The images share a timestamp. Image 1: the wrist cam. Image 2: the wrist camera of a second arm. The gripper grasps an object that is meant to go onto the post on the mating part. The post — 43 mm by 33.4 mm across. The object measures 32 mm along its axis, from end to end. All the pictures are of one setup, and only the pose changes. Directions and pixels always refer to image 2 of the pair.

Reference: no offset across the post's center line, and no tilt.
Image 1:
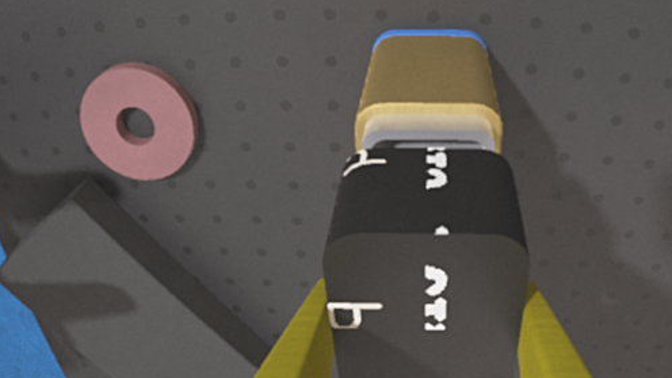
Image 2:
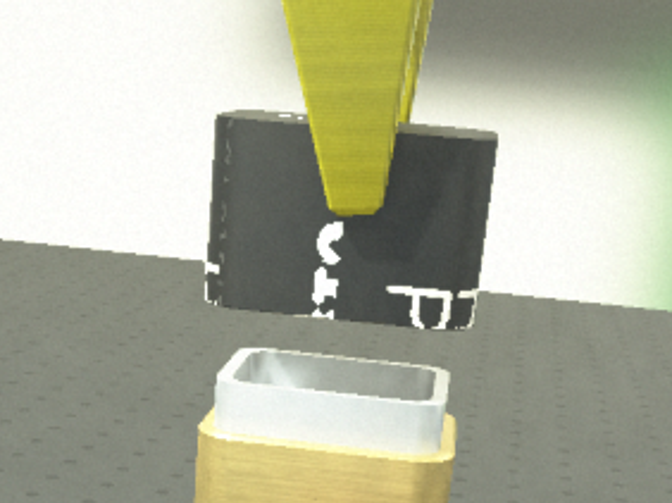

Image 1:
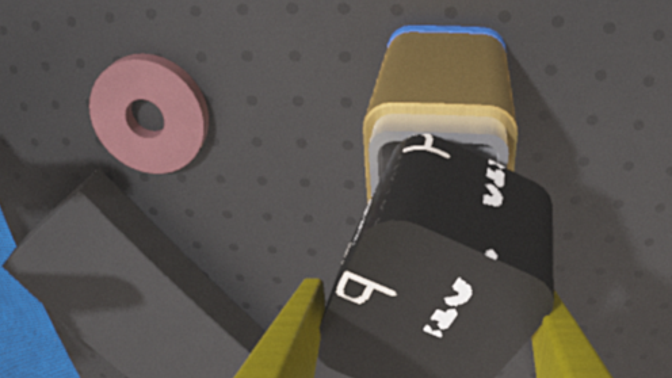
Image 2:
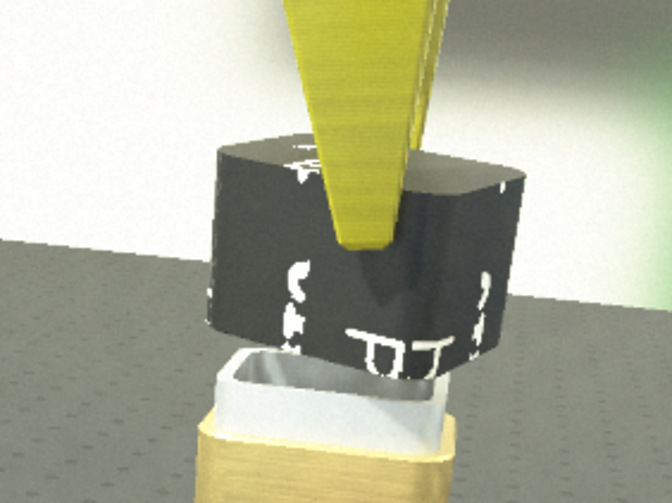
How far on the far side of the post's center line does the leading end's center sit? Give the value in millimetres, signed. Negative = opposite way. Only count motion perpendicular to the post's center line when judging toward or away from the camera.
1.6
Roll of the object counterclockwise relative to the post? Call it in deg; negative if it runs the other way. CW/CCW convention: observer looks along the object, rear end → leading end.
-24
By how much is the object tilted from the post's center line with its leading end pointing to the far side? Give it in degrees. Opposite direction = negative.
5
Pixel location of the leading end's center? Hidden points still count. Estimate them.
[353, 332]

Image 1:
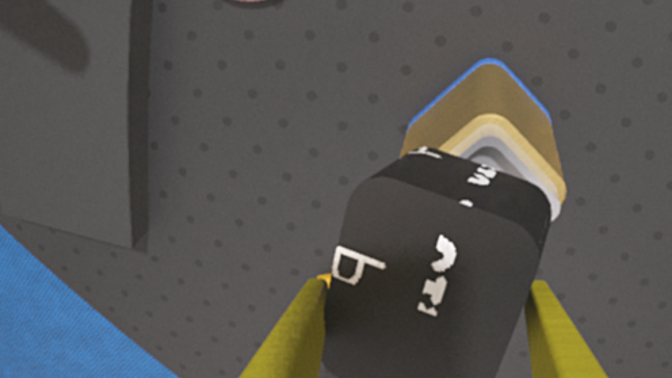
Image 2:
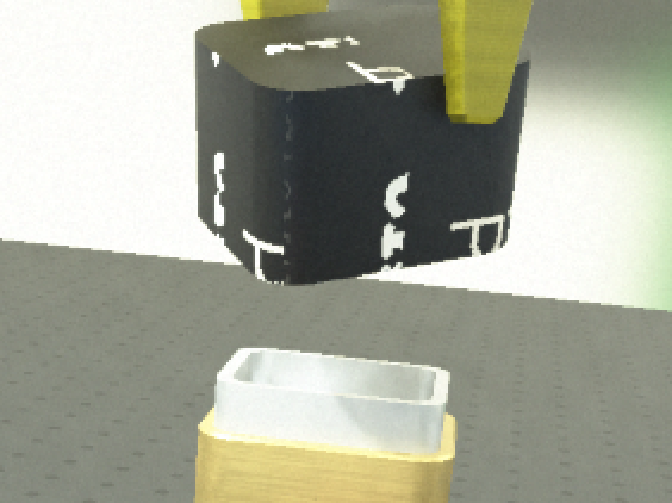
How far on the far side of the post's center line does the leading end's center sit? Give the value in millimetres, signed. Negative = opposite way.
-6.2
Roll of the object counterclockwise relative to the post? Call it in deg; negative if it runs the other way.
32
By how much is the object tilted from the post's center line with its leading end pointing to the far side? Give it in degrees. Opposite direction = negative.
16
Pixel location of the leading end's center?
[350, 226]
